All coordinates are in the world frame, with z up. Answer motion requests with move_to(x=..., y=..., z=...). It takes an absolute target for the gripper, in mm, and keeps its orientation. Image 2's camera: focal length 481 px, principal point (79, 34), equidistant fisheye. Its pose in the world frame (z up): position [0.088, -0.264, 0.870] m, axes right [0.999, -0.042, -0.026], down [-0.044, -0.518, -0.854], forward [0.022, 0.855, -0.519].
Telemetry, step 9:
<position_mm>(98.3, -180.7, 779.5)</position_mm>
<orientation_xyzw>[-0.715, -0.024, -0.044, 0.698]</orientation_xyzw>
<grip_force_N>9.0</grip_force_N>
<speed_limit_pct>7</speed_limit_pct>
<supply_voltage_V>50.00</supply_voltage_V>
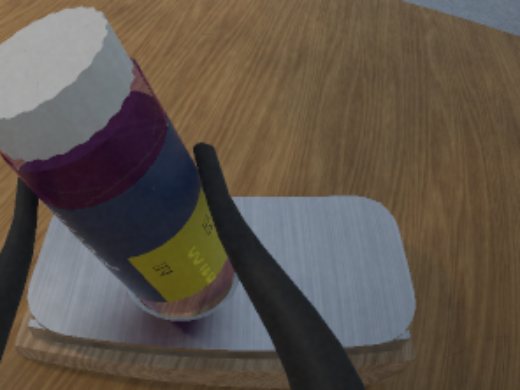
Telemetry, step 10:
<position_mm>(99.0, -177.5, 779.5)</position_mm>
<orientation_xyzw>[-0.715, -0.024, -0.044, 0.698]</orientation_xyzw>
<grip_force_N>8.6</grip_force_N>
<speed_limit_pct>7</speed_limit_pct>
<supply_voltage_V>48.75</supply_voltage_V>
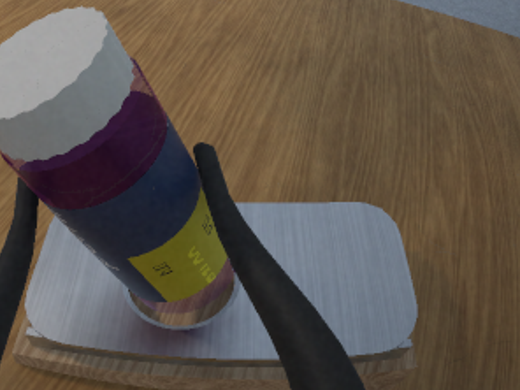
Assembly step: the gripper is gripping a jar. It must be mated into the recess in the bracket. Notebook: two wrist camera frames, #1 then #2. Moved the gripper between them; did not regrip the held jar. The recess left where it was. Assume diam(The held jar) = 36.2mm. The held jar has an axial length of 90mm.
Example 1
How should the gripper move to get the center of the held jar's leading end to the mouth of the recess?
move_to(x=100.4, y=-173.2, z=763.9)
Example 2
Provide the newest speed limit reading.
7%
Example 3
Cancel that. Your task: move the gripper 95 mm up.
move_to(x=99.0, y=-177.5, z=874.5)
